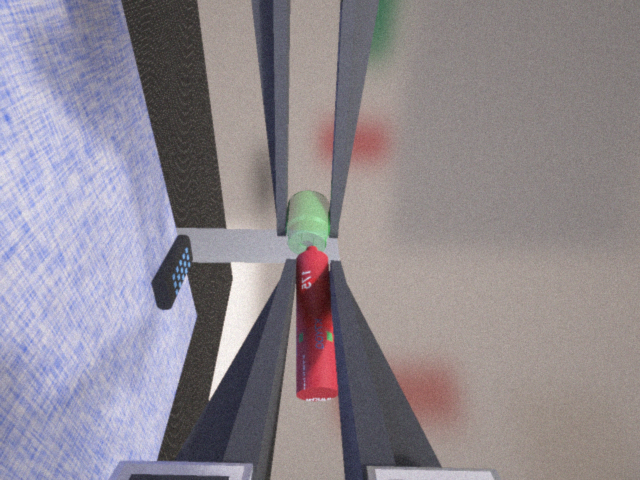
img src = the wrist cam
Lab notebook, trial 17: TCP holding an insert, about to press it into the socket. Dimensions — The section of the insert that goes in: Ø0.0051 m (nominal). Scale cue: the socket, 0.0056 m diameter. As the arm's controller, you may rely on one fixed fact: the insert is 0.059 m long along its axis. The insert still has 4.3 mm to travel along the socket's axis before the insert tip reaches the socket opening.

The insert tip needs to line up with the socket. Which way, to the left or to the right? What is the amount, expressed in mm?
2.1 mm left
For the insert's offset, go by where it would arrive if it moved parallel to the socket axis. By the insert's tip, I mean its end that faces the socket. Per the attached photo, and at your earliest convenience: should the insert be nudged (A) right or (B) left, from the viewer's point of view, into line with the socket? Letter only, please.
B
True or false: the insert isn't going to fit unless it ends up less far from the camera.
False
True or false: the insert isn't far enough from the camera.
True
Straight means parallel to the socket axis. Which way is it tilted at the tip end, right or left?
left
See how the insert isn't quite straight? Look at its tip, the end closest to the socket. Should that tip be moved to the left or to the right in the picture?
Right
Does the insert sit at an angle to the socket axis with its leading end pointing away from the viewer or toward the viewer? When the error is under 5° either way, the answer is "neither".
neither
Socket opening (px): (306, 244)
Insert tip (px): (311, 249)
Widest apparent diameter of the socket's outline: 13 px
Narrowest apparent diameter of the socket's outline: 8 px
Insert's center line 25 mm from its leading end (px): (313, 300)
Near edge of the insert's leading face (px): (311, 245)
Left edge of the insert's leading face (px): (305, 249)
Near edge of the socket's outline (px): (307, 240)
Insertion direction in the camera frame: [0.01, -0.76, 0.65]
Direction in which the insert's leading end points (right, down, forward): [-0.05, -0.75, 0.65]
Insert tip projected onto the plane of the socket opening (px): (311, 241)
